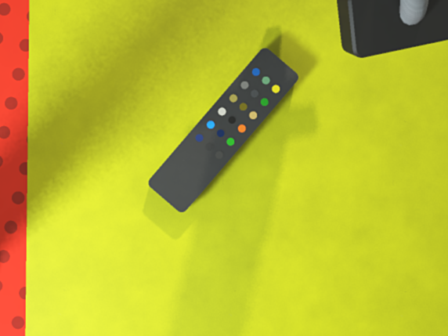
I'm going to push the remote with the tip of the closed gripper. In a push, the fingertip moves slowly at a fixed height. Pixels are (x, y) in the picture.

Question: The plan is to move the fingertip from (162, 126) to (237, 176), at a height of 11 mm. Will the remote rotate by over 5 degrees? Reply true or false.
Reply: true

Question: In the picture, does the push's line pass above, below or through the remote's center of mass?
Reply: Below it

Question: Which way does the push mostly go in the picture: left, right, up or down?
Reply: right
